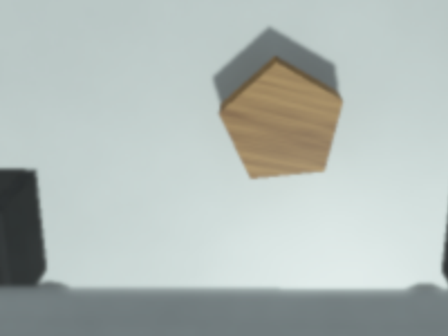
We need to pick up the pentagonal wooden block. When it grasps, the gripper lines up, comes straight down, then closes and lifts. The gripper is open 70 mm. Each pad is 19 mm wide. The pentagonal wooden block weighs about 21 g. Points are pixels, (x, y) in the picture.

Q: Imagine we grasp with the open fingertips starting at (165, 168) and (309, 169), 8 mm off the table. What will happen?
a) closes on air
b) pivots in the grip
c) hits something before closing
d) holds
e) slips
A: c
